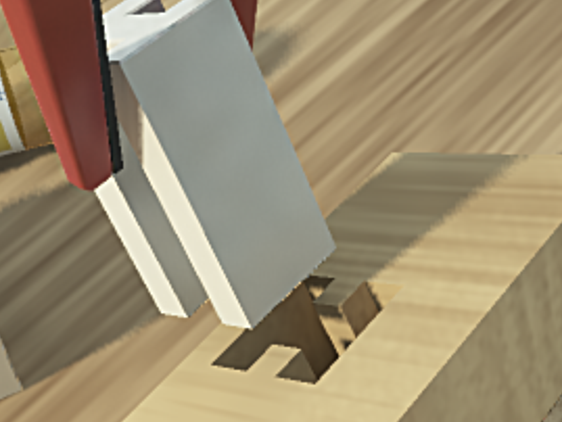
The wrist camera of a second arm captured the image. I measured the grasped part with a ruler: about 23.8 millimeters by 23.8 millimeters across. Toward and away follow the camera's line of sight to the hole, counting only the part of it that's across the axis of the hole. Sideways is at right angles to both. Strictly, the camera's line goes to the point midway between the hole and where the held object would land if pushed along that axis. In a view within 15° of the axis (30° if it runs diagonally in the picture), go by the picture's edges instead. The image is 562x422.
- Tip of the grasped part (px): [249, 282]
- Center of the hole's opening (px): [306, 325]
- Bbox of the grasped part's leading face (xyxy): [167, 242, 332, 327]
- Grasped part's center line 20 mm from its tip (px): [203, 188]
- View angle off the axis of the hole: 59.8 deg
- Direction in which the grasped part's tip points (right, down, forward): [0.31, 0.78, 0.55]
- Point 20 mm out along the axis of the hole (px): [258, 233]
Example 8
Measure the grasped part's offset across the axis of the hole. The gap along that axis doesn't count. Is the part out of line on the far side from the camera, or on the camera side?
On the far side from the camera, 11.3 mm.
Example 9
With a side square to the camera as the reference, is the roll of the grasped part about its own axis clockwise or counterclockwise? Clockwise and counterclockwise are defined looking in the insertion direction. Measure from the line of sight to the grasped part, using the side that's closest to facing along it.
Counterclockwise
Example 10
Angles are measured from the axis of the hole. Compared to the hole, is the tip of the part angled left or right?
Left.
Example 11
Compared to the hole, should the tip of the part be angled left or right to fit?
Right.
